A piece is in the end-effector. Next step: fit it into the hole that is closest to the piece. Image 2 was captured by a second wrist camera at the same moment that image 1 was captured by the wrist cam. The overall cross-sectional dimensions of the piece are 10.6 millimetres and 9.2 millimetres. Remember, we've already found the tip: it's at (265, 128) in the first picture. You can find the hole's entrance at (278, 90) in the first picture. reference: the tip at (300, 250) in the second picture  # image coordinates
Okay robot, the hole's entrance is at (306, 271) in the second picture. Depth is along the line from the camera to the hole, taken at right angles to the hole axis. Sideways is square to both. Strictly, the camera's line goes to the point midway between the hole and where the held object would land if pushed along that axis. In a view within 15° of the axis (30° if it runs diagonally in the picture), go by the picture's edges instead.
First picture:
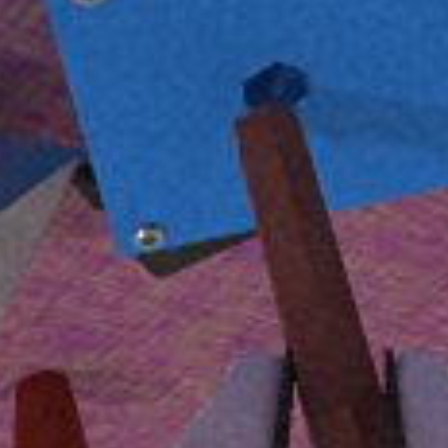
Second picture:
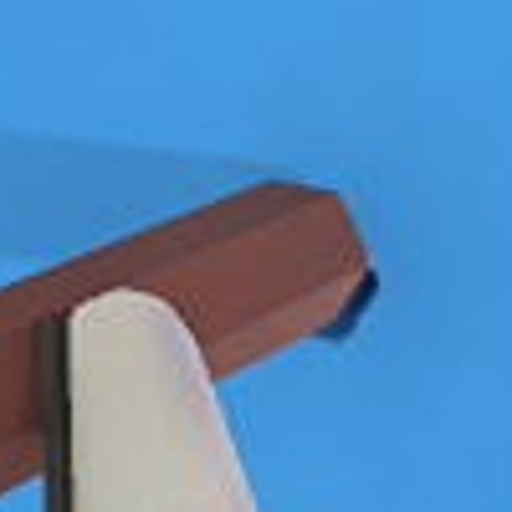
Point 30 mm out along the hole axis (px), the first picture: (334, 258)
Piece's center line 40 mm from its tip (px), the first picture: (334, 375)
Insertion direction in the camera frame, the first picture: [-0.27, -0.79, 0.55]
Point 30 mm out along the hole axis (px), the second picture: (87, 376)
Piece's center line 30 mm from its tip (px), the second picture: (81, 351)
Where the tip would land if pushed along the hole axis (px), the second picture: (333, 234)
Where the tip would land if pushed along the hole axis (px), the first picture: (257, 102)
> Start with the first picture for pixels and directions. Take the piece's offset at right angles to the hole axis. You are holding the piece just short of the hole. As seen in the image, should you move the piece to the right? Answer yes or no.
Yes
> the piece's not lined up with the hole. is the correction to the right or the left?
to the right
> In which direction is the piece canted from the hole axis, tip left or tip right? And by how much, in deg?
Right, 1°
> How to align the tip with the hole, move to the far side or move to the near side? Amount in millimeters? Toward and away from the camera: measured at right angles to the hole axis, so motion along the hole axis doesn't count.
Near side, 1 mm
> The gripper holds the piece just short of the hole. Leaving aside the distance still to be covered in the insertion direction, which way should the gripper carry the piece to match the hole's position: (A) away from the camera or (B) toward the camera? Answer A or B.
B
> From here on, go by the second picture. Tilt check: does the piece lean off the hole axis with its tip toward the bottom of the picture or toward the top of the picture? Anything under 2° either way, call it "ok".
ok
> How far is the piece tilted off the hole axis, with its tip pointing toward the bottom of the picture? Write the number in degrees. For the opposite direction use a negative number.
0
